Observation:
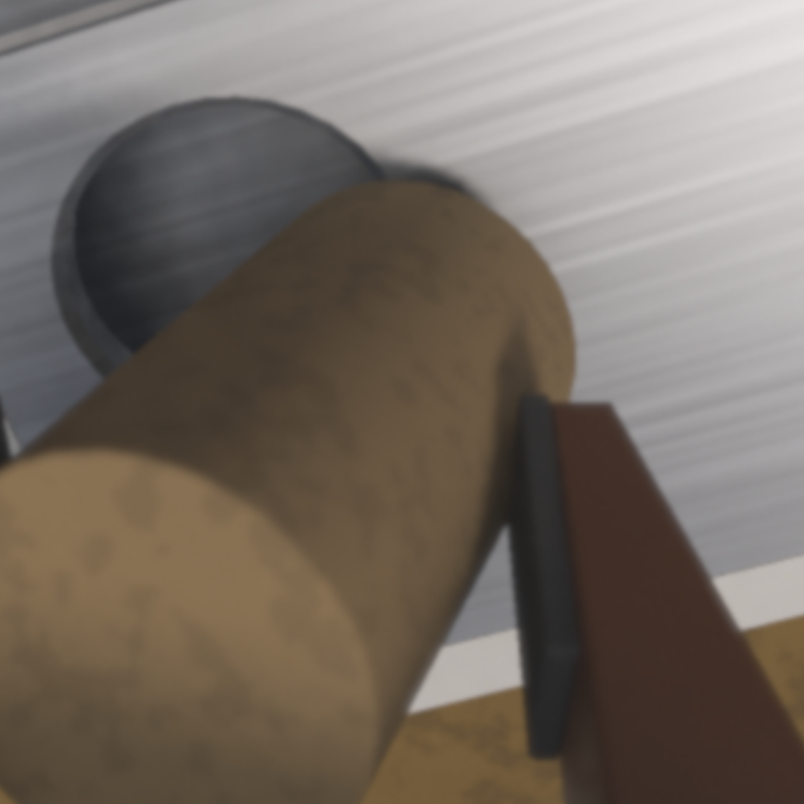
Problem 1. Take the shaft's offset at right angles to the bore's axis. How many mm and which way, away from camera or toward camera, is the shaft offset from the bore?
4.2 mm away from the camera.
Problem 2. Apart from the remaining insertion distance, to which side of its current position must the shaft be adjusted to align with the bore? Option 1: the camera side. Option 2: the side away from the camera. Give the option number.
1
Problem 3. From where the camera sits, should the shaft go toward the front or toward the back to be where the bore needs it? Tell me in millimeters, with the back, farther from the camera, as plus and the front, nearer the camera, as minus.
-4.2 mm
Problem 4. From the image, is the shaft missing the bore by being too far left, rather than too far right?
No
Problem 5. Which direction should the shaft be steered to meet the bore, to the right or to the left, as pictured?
It should be steered to the left.
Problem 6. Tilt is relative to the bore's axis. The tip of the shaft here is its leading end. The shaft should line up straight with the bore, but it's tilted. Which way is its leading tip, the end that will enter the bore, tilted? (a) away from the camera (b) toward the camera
a
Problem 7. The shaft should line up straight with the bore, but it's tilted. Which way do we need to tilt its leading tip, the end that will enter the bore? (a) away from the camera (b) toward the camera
b
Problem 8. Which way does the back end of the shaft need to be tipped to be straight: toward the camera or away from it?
The back end needs to be tipped away from the camera.
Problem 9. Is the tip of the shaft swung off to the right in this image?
Yes.
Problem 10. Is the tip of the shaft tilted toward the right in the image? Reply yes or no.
yes
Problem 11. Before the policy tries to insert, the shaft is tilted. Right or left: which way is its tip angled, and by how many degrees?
Right, 19.7 degrees
